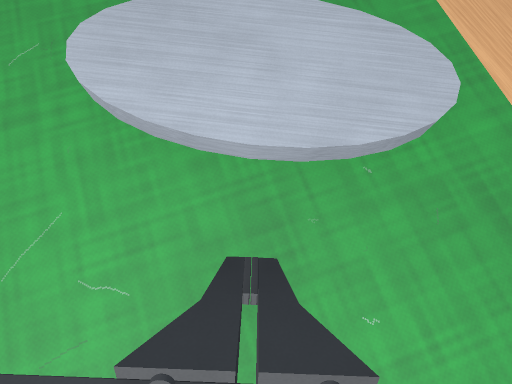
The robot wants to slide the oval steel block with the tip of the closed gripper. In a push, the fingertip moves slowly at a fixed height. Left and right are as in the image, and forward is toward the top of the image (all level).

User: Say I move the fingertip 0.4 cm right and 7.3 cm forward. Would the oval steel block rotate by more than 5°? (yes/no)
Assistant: no

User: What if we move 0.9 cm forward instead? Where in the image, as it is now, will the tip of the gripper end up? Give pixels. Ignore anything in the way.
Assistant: [252, 237]
